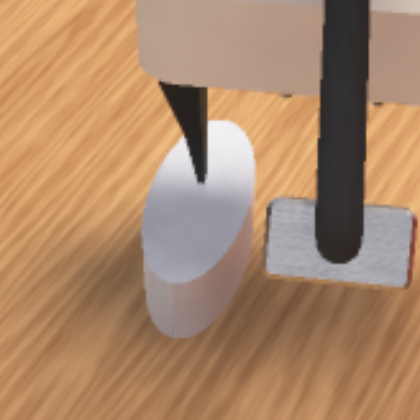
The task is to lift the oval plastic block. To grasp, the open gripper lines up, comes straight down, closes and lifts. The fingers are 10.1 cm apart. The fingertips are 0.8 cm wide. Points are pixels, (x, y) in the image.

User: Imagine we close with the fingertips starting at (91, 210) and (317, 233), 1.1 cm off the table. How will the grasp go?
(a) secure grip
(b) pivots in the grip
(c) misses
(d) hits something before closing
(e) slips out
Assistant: a
